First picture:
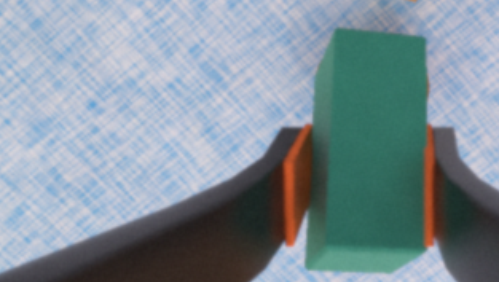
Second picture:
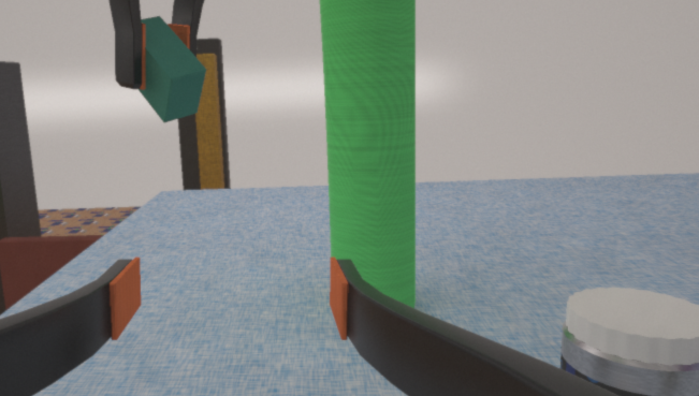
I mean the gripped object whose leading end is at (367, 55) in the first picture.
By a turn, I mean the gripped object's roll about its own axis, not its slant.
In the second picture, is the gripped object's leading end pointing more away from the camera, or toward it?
Toward
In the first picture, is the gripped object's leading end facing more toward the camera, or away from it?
Away
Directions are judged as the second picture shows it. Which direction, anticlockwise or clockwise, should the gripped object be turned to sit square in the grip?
Clockwise
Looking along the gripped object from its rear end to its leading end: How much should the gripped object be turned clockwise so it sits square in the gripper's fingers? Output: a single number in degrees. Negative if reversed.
-15
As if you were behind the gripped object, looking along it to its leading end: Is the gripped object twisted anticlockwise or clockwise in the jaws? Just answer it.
Clockwise
